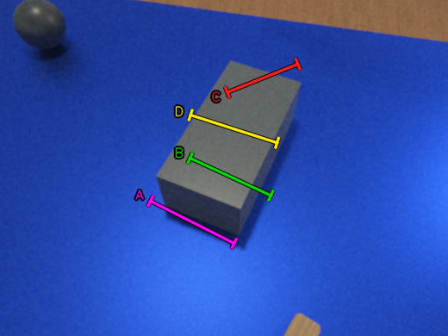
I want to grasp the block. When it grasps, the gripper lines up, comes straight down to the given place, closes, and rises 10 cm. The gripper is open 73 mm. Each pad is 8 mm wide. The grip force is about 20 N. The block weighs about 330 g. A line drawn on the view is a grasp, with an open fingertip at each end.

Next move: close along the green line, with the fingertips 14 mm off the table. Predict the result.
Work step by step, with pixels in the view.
Open fingertips: (190, 158) and (270, 195)
Way in: a finger hits the block at (188, 131).
Answer: A finger hits the block on the way in.
